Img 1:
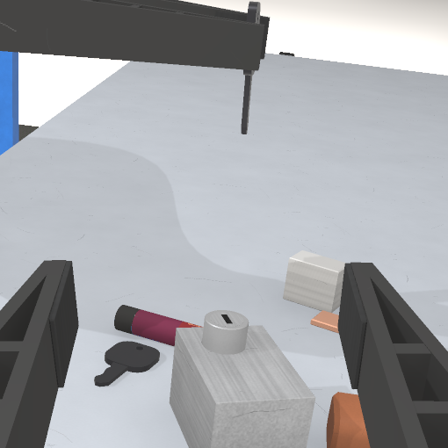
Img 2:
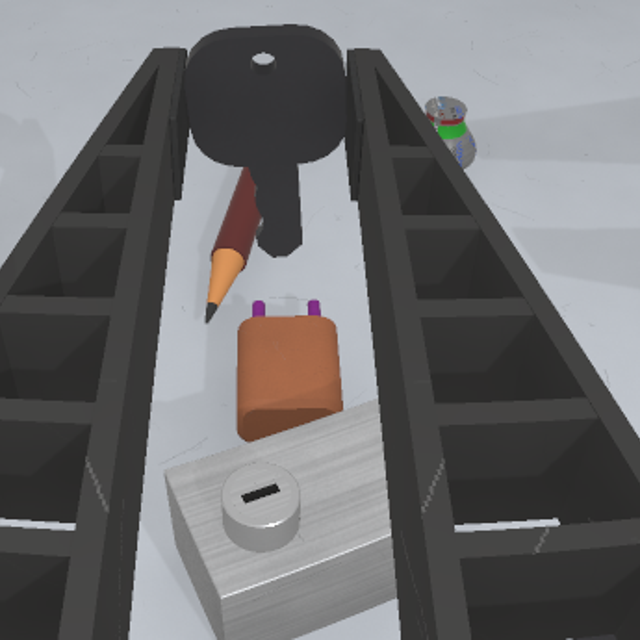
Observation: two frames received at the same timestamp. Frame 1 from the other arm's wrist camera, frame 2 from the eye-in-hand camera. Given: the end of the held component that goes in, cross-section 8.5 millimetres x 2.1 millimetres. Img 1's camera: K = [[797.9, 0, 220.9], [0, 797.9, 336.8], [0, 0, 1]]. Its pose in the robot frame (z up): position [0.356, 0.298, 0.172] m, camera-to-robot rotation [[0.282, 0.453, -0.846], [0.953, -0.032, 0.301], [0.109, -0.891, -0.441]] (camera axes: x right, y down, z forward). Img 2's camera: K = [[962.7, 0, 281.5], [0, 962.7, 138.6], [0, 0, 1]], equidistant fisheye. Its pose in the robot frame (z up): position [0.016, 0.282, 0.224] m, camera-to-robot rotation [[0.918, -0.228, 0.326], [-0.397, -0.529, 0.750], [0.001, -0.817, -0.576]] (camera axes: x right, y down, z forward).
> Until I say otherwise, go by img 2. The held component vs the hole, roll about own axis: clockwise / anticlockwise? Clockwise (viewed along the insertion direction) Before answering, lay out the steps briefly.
Across its leading end, its midline runs from (272, 253) to (286, 252)
Matched to the hole, that would run from (273, 255) to (286, 250)
So it's rolled about 23° clockwise
Final answer: clockwise

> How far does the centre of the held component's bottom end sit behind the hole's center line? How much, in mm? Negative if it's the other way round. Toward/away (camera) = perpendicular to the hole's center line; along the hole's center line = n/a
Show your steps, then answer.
Img 2: leading end at (279, 253), hole at (260, 493)
Img 1: leading end at (244, 133), hole at (226, 319)
Let g be the gap along the axis, d the offset away from img 2's camera, and s the offset to the right in img 2
s ≈ 4.5 mm
In img 2 it looks 42.7 mm out along the axis: 0.56 g + 0.83 d - 0.01 s = 42.7
In img 1 it looks 70.7 mm out along the axis: 0.91 g - 0.02 d - 0.42 s = 70.7
Solving: g = 79.7 mm, d = -2.3 mm
Final answer: -2.3

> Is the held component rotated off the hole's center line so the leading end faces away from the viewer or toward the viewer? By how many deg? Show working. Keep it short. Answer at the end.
Leading end at (279, 253)
30 mm back along its center line: (268, 118)
If it were straight, that would be at (279, 113)
The difference has a component of 4.4 px toward the viewer
At about 3.47 px/mm, that's 4.4 / 3.47 = 1.3 mm
Its back end leans asin(1.3 / 30) = 2° that way, so its leading end points away from the viewer
Final answer: away, 2°

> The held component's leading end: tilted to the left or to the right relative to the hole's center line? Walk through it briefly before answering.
Leading end at (279, 253)
30 mm back along its center line: (268, 118)
If it were straight, that would be at (279, 113)
The difference has a component of 11.4 px to the left
At about 6.24 px/mm, that's 11.4 / 6.24 = 1.8 mm
Its back end leans asin(1.8 / 30) = 3° that way, so its leading end points to the right
Final answer: right

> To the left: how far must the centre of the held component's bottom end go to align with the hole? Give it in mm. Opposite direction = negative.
+4.5

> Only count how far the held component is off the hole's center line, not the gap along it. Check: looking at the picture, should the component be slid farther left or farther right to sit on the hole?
Farther left
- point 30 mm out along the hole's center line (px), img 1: (234, 253)
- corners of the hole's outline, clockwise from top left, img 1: (220, 314), (226, 314), (232, 323), (226, 323)
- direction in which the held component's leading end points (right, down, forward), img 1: [-0.07, 0.92, 0.38]
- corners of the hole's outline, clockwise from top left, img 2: (240, 495), (276, 483), (280, 491), (245, 503)
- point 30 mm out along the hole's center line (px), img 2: (258, 417)
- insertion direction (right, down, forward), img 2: [0.00, 0.82, 0.58]
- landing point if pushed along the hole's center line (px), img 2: (279, 499)
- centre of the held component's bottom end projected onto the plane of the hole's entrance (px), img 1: (221, 322)

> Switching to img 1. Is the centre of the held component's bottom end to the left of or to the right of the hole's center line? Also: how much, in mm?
left, 2.2 mm
